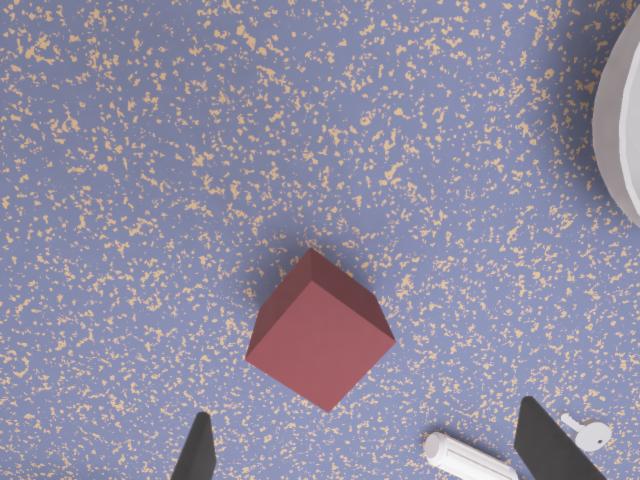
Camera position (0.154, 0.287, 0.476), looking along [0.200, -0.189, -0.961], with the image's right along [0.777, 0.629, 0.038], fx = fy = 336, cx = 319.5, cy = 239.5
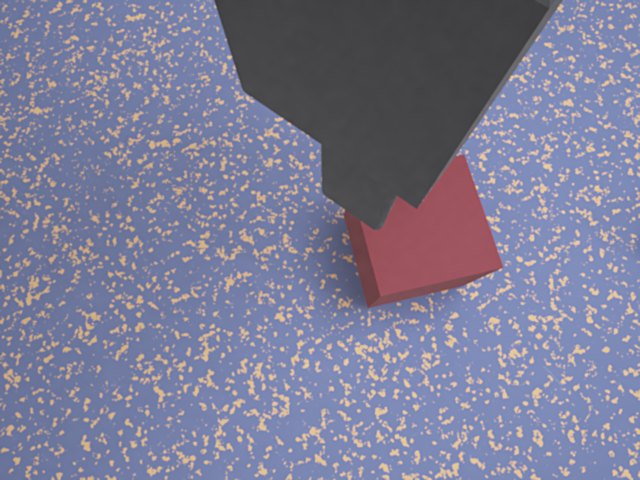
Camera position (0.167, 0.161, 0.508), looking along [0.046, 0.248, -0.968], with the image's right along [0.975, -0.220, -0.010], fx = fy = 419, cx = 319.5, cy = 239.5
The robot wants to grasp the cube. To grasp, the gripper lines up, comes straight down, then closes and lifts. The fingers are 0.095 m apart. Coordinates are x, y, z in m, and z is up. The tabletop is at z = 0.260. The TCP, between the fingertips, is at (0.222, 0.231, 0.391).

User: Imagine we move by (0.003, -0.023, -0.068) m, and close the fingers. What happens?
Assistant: The fingers miss it, and close on air.
